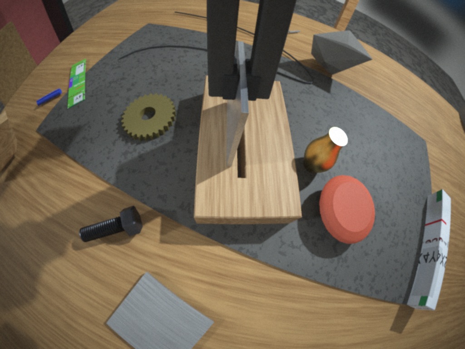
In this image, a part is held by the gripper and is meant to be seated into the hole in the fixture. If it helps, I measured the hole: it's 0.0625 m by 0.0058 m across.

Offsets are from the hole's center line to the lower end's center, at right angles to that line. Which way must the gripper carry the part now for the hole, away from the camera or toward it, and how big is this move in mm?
Toward the camera, 5 mm.

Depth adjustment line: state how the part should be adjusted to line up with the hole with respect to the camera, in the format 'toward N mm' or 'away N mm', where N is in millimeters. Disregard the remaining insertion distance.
toward 5 mm

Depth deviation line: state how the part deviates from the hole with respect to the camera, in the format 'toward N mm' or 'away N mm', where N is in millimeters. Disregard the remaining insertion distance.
away 5 mm

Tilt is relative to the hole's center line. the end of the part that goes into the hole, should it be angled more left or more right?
right

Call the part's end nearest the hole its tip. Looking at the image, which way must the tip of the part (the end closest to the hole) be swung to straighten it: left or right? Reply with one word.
right

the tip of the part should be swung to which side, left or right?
right

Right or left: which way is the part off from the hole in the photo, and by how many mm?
Left, 10 mm

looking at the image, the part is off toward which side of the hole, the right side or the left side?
the left side
